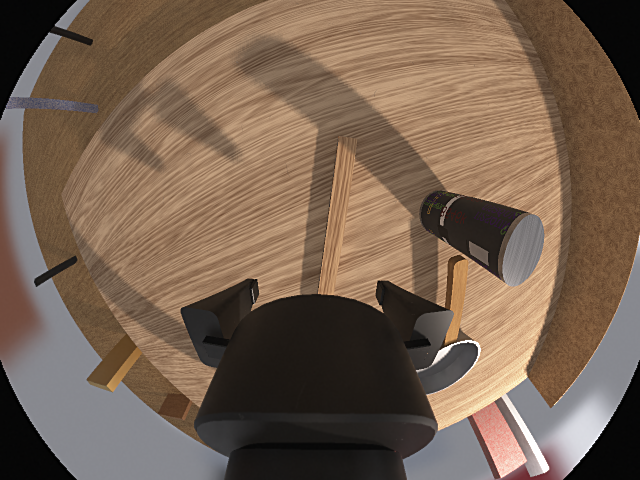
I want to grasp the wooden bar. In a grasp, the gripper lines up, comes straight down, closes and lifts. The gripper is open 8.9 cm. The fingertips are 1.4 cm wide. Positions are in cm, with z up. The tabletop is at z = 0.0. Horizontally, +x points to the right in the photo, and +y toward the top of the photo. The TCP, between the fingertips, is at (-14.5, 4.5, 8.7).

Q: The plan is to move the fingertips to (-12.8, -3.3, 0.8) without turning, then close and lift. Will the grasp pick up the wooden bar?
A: Yes.

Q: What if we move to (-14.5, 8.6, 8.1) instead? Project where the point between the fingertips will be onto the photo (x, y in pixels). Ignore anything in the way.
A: (317, 231)

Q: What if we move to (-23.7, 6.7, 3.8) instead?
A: (223, 239)
